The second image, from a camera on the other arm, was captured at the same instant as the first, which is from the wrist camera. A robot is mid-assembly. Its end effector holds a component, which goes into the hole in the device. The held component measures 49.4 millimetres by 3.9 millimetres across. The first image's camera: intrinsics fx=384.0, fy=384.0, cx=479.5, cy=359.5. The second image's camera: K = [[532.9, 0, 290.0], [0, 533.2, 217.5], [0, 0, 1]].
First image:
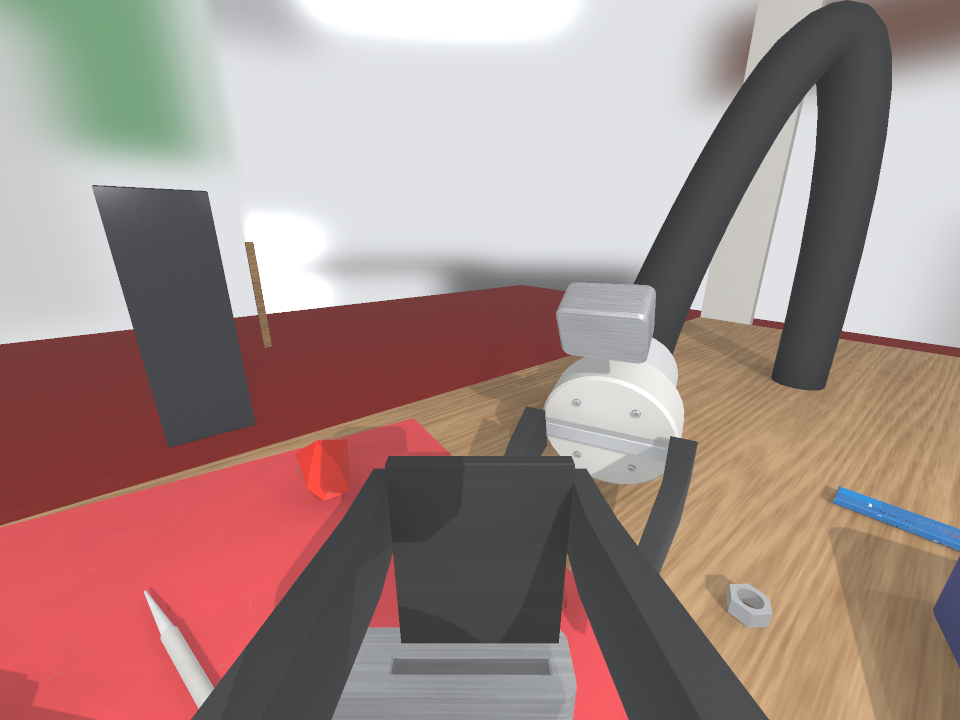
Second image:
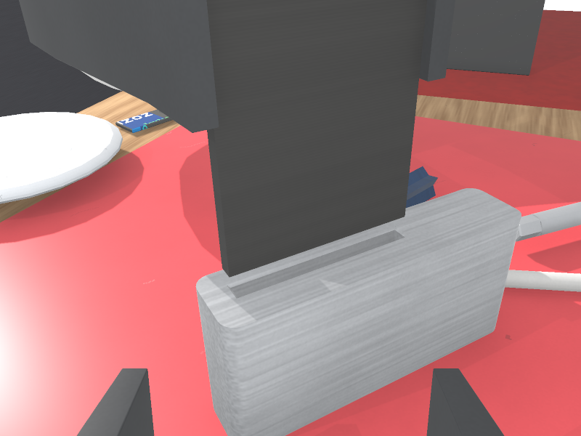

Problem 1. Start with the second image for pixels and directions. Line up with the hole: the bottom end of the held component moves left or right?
Right
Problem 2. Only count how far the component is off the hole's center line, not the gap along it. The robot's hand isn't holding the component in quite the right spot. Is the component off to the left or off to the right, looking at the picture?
It's off to the left.
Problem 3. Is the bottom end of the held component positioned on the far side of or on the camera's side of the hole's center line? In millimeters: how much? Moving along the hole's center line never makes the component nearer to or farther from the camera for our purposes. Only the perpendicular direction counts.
Camera's side, 4.0 mm
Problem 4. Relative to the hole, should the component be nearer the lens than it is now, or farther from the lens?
Farther
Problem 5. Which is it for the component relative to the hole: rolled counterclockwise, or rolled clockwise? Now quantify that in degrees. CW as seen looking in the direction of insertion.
0°
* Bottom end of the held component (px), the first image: (479, 637)
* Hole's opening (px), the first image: (470, 664)
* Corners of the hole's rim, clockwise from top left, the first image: (393, 657), (548, 657), (550, 672), (390, 672)
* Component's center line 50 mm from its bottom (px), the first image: (480, 507)
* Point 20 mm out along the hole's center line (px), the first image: (470, 618)
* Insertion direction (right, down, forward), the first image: [0.00, 0.95, 0.32]
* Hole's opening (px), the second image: (323, 258)
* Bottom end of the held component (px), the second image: (319, 241)
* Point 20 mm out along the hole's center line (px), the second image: (324, 190)
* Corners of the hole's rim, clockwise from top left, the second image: (230, 285), (394, 227), (405, 235), (238, 296)
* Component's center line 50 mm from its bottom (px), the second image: (321, 26)
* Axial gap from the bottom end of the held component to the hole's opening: 8.1 mm
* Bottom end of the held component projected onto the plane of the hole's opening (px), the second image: (319, 268)
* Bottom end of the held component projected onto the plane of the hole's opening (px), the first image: (479, 655)
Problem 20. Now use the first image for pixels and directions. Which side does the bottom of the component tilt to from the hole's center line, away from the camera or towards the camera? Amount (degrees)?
0°
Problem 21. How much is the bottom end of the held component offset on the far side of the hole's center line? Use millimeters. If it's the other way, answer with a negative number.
2.8
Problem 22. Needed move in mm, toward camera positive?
2.8 mm
